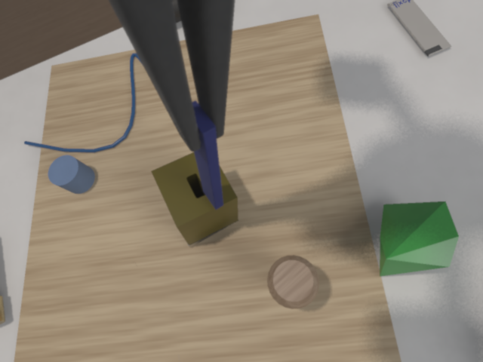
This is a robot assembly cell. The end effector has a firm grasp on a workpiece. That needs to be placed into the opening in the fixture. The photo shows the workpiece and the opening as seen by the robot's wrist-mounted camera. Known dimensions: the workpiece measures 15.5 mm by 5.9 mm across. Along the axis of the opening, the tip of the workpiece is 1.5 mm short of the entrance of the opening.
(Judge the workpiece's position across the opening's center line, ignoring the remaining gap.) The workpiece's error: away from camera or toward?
Toward the camera.
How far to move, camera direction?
12 mm away from the camera.
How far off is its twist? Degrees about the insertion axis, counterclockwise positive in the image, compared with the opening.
+6
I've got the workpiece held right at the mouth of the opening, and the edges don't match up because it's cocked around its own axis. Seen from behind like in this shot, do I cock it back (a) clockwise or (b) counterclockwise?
a
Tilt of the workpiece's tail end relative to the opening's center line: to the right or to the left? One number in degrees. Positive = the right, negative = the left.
+1
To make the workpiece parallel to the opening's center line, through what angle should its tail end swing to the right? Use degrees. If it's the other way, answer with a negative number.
-1
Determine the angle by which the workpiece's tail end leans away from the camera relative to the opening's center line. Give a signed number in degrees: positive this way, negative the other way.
+1
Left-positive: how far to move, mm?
8 mm
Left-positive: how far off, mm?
-8 mm
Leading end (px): (213, 197)
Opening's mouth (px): (196, 185)
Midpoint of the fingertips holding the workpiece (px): (202, 135)
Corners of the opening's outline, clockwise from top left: (185, 177), (196, 172), (207, 194), (196, 199)
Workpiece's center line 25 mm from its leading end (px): (210, 181)
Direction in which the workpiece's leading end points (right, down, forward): [-0.02, 0.42, 0.91]
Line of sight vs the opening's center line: 24 degrees
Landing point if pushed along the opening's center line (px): (213, 198)
